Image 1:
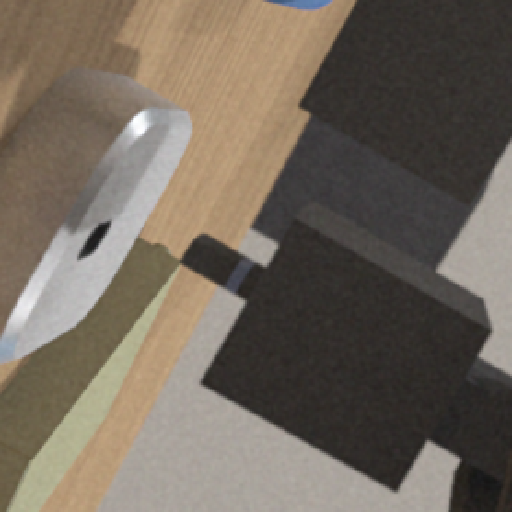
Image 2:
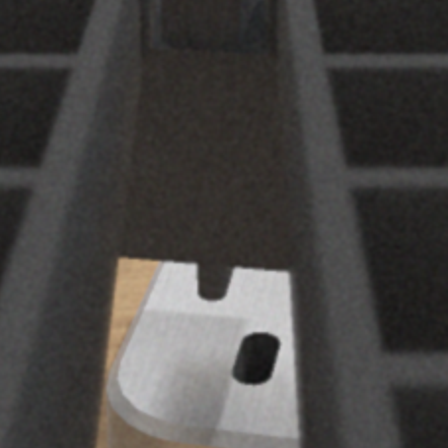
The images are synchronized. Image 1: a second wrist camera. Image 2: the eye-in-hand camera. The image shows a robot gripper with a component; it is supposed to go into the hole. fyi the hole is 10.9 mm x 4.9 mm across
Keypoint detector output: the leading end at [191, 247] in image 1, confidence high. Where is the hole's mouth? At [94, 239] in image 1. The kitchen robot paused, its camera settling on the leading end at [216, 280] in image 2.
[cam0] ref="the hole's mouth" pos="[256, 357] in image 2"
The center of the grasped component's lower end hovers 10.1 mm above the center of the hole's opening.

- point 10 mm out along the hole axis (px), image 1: [170, 282]
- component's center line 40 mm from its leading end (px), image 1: [485, 413]
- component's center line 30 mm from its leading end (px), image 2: [215, 45]
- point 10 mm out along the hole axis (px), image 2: [257, 284]
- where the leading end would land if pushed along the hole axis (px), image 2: [216, 353]
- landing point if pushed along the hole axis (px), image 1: [115, 204]

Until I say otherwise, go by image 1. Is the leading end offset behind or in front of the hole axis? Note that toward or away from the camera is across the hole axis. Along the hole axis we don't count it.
in front

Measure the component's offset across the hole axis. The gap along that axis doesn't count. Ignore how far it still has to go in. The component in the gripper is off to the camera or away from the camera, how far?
To the camera, 0.9 mm.

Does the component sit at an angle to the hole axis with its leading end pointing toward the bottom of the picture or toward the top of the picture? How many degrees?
0.0 degrees
